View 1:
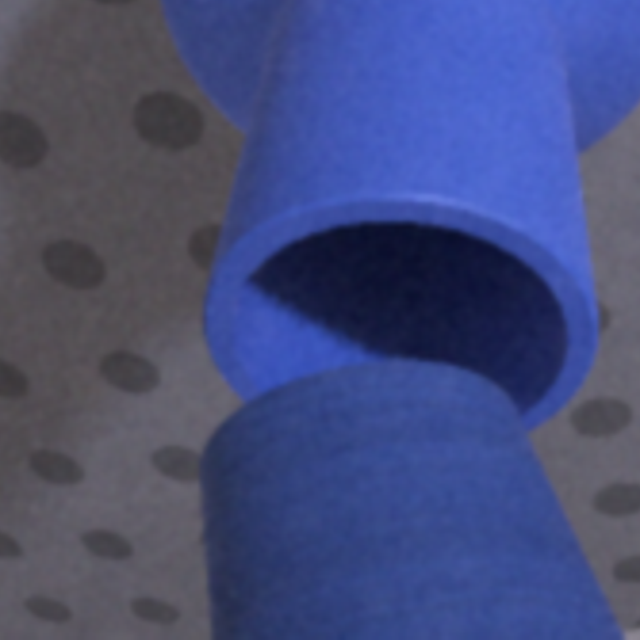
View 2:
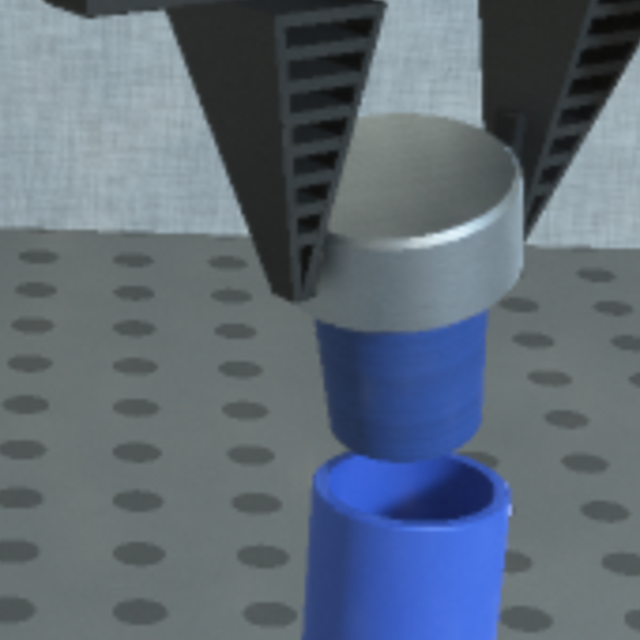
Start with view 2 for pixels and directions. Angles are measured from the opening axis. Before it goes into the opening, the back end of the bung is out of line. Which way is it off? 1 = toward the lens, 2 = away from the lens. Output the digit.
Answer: 1
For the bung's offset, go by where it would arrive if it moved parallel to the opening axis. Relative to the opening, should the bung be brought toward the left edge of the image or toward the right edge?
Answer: It should be brought toward the right edge.
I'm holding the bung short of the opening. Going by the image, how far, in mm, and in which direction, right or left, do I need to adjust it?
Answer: 2 mm, right
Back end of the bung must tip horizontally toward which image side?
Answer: Right
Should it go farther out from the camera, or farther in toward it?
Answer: Farther in toward the camera, 2 mm.
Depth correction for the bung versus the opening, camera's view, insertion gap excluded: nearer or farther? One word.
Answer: nearer
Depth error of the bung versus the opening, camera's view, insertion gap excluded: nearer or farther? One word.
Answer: farther
